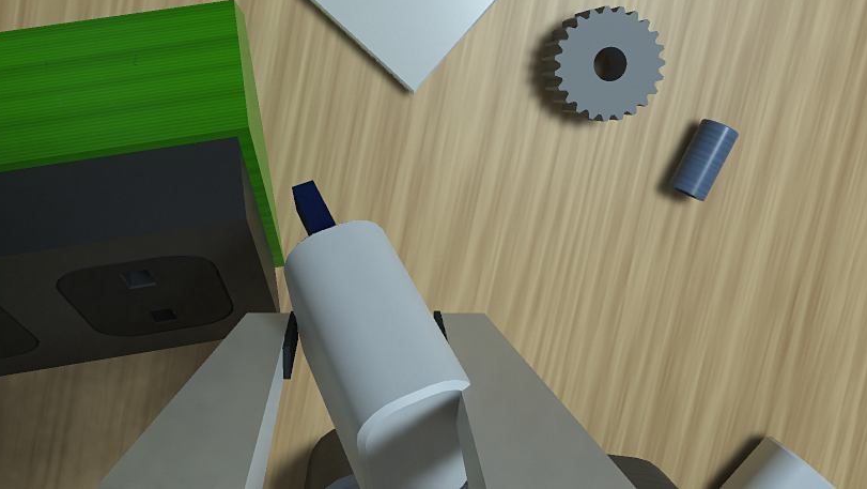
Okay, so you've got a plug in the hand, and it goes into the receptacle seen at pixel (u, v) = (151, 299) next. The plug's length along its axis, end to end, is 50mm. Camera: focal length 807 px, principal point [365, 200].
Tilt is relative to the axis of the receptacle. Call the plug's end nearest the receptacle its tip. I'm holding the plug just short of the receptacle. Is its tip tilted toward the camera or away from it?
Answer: Away from the camera.

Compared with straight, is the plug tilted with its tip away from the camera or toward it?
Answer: It's tilted with its tip away from the camera.

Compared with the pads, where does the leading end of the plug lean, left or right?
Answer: left

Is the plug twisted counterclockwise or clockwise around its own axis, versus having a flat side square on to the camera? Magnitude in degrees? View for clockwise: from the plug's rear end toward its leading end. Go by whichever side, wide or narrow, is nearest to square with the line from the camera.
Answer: clockwise, 10 deg

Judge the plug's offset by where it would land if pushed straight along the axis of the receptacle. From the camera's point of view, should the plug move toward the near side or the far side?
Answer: Toward the far side.

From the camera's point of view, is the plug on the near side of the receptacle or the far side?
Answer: The near side.

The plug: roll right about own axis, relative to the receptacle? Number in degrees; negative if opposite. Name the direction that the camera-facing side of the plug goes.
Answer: +1

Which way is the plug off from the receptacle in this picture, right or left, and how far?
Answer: Right, 33 mm

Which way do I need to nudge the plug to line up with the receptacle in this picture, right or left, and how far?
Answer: Left, 33 mm

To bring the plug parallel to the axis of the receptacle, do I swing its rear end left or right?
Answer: left

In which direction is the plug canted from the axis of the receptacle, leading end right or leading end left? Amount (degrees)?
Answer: left, 11 deg
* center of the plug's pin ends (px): [311, 233]
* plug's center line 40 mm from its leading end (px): [396, 408]
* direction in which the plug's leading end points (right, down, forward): [-0.38, -0.65, 0.66]
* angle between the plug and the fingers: 37 deg
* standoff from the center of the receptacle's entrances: 5 mm
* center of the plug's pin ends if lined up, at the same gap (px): [152, 320]
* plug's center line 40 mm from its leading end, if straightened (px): [343, 447]
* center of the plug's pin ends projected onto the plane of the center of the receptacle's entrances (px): [308, 210]
